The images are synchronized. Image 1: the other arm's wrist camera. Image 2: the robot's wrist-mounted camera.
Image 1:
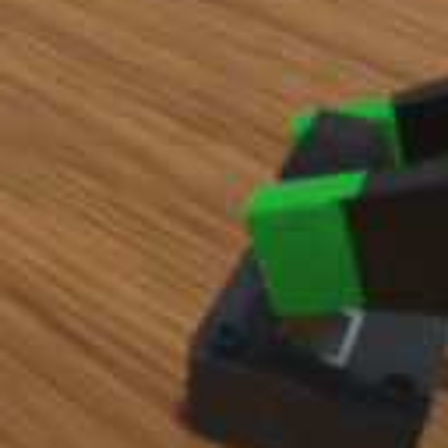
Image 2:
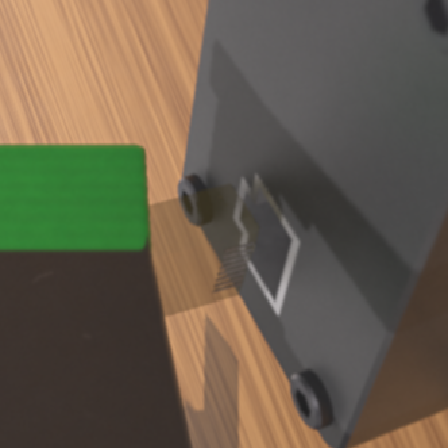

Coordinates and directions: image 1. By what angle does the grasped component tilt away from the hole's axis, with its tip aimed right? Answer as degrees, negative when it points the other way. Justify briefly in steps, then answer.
Tip at [304, 325]
30 mm back along its center line: [340, 142]
If it were straight, that would be at [335, 150]
The difference has a component of 3.5 px right
At about 7.37 px/mm, that's 3.5 / 7.37 = 0.5 mm
Its tail end leans asin(0.5 / 30) = 1° that way, so its tip points left
Final answer: -1

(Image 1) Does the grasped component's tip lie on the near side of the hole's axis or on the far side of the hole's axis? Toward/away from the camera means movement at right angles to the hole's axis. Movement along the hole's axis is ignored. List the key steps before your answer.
Image 1: tip at [304, 325], hole at [325, 330]
Image 2: tip at [236, 239], hole at [267, 245]
Let g be the gap along the axis, d the offset away from image 1's camera, and s the offset to the right in image 1
s ≈ -3.6 mm
In image 1 it looks 0.1 mm out along the axis: 0.79 g + 0.62 d + 0.01 s = 0.1
In image 2 it looks 3.0 mm out along the axis: 0.93 g - 0.3 d - 0.22 s = 3.0
Solving: g = 1.7 mm, d = -2.0 mm
Final answer: Near side

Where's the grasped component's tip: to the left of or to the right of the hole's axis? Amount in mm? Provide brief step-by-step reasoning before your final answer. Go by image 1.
Tip at [304, 325], hole at [325, 330]
Gap along the axis ≈ 1.7 mm
Pushed straight in, it lands at [302, 333]
Its miss has a component of 22.4 px left
Scale that way ≈ 6.18 px/mm
Offset = 22.4 / 6.18 = 3.6 mm
Final answer: Left, 3.6 mm

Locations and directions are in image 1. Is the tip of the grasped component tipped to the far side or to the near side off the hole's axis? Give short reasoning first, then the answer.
If it were straight, the grasped component would be seen about 52° from end-on
It's seen about 58° from end-on
Its tail end leans 58 - 52 = 6° to the far side, so its tip points to the near side
Final answer: Near side

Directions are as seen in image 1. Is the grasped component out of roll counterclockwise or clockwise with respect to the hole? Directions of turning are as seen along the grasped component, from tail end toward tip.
Counterclockwise

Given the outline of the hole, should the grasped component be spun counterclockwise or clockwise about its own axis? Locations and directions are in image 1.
Clockwise
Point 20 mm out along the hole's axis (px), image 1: [347, 224]
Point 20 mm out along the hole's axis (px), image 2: [96, 305]
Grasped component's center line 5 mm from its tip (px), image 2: [196, 250]
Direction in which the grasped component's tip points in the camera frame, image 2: [0.92, -0.20, 0.34]
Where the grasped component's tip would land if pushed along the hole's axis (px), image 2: [250, 234]
